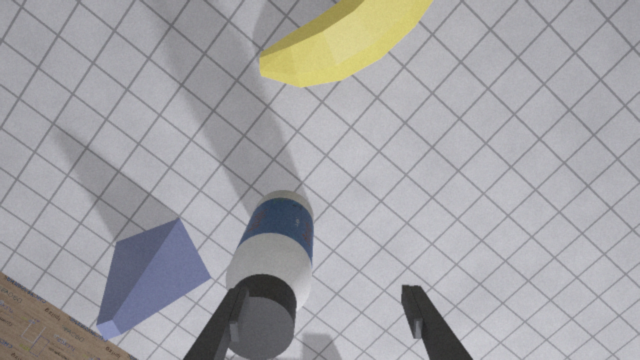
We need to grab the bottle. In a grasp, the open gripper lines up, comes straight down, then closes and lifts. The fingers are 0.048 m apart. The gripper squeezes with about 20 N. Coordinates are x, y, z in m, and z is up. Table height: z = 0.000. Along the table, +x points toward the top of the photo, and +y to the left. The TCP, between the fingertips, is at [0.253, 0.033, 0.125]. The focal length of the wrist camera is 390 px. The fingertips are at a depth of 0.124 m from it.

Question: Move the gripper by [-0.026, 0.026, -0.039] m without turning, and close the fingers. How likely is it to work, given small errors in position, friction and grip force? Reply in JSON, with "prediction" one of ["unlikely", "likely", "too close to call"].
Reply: {"prediction": "likely"}

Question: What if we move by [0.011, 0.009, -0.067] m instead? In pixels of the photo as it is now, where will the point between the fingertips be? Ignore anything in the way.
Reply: [305, 194]

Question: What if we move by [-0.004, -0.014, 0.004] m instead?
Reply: [370, 311]
